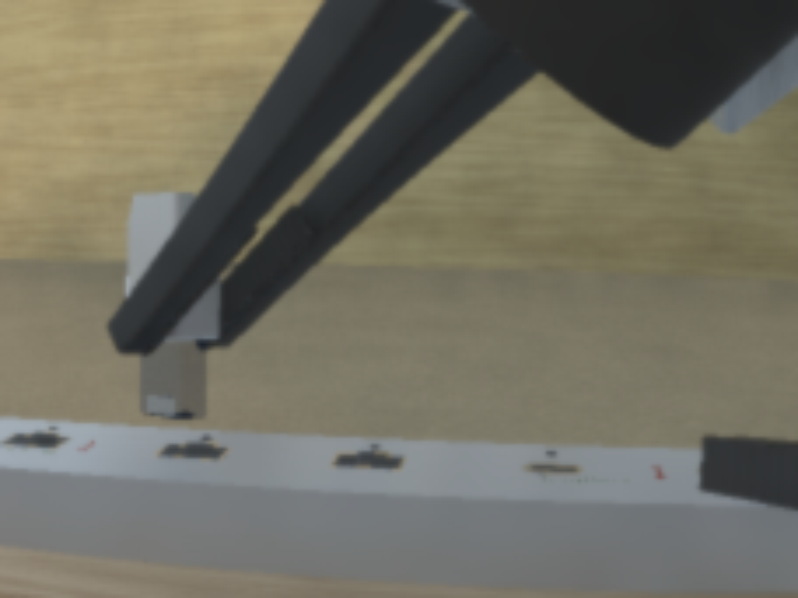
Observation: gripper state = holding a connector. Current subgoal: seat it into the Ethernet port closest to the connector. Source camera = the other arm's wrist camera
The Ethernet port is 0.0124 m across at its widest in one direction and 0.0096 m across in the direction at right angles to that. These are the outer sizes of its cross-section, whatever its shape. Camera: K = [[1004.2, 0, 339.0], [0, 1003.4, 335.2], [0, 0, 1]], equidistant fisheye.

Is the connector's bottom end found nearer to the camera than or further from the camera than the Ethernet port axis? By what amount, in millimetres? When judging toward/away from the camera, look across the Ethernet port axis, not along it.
Hard to tell from this view: probably between 6.0 mm nearer and 4.0 mm further. A closer look or another angle would help.
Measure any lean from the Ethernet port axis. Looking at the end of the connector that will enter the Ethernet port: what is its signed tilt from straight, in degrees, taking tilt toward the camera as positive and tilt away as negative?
6°
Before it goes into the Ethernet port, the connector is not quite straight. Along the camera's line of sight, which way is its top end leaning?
Away from the camera
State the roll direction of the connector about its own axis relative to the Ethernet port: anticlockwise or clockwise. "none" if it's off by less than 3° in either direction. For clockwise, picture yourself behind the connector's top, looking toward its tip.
clockwise
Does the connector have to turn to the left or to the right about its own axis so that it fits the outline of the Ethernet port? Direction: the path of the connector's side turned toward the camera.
right
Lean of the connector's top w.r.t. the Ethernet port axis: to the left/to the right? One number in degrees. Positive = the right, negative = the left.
2
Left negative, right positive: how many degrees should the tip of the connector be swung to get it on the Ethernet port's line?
2°
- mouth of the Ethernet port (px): (193, 451)
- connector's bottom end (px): (172, 415)
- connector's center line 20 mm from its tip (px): (172, 311)
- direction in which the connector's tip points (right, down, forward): [-0.02, 1.00, 0.07]
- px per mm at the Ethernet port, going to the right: 5.2
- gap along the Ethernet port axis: 7.1 mm
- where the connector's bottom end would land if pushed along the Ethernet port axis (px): (174, 450)
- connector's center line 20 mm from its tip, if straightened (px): (168, 312)
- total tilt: 7°
